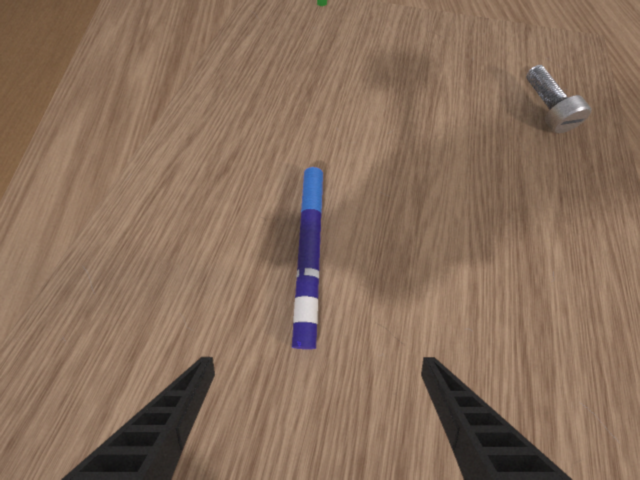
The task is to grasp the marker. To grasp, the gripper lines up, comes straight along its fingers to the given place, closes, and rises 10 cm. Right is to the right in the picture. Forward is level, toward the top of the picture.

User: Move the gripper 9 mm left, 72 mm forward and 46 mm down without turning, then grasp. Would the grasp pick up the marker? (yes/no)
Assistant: no

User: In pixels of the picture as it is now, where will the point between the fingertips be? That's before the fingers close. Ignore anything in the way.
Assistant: [305, 258]

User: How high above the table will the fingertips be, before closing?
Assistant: 19 mm

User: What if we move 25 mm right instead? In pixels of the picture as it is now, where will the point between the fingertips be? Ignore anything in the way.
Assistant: [373, 365]

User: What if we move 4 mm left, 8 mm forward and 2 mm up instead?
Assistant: [309, 345]
